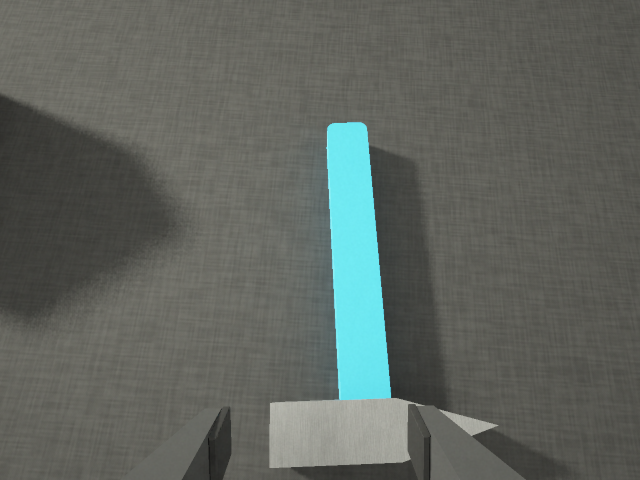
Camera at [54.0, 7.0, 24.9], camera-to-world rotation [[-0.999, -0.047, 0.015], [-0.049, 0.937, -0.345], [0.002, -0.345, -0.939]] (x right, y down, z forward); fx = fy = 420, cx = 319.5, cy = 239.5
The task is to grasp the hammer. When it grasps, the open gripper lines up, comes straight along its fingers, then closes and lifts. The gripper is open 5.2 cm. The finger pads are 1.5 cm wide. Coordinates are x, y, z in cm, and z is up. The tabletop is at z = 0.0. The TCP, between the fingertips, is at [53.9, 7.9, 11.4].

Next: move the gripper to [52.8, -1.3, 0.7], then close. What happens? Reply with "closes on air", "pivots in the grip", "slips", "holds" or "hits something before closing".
pivots in the grip

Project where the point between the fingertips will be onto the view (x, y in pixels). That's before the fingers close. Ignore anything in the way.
[345, 251]
